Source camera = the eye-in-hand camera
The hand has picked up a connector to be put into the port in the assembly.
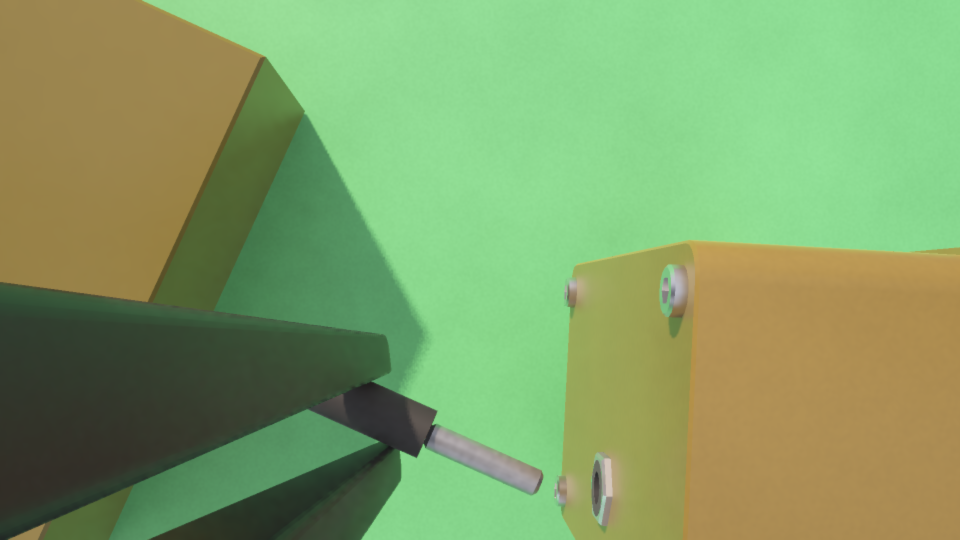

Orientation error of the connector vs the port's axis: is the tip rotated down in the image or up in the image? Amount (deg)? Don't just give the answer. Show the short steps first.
Tip at (539, 484)
30 mm back along its center line: (352, 401)
If it were straight, that would be at (333, 475)
The difference has a component of 75.3 px up in the image
At about 6.97 px/mm, that's 75.3 / 6.97 = 10.8 mm
Its tail end leans asin(10.8 / 30) = 21° that way, so its tip points down in the image
Answer: 21° down
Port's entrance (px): (596, 487)
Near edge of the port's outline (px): (599, 488)
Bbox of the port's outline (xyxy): [593, 471, 599, 504]
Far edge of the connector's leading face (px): (538, 484)
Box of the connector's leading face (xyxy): [536, 475, 543, 493]
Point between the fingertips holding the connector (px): (384, 407)
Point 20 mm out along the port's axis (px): (459, 482)
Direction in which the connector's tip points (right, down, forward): [0.91, 0.40, -0.03]
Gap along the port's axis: 8.2 mm
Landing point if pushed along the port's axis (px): (595, 487)
